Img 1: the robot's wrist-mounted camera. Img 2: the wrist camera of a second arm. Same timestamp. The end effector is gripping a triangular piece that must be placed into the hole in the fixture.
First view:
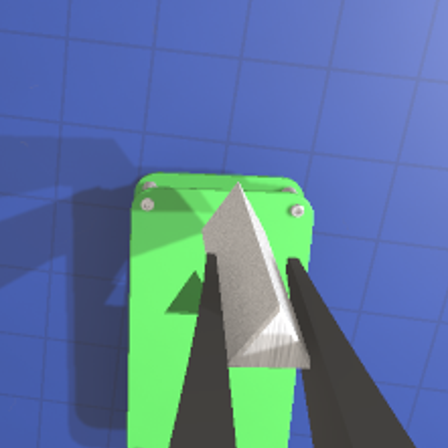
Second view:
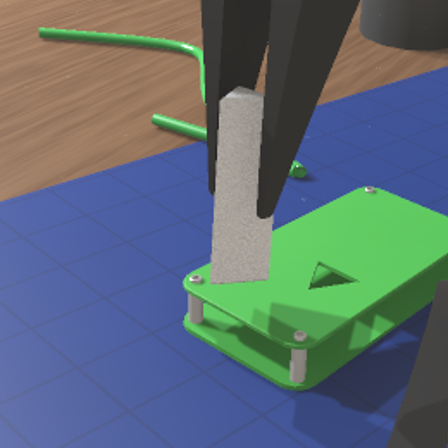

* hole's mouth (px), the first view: (193, 300)
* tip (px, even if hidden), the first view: (234, 213)
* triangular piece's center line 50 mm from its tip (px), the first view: (264, 315)
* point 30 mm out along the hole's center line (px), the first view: (195, 350)
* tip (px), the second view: (234, 276)
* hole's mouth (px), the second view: (329, 276)
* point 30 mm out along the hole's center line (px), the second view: (334, 202)
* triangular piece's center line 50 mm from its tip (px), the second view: (244, 129)
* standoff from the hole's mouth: 12 mm
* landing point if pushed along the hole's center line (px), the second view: (234, 307)
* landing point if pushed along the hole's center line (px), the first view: (231, 199)
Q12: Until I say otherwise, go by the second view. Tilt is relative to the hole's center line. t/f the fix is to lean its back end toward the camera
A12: true
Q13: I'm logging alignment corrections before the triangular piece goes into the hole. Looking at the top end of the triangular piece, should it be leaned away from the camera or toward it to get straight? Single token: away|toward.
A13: toward
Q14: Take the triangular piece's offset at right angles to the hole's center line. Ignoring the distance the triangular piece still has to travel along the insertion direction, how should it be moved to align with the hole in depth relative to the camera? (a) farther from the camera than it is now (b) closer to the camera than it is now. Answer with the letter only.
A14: a
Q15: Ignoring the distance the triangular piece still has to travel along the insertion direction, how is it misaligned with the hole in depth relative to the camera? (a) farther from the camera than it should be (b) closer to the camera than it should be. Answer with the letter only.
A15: b
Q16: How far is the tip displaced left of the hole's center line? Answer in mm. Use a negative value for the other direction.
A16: 32
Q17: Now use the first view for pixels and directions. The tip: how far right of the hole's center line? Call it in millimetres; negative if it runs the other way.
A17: 16
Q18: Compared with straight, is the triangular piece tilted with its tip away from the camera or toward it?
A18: It's tilted with its tip toward the camera.
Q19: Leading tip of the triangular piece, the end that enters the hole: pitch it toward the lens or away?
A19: Away
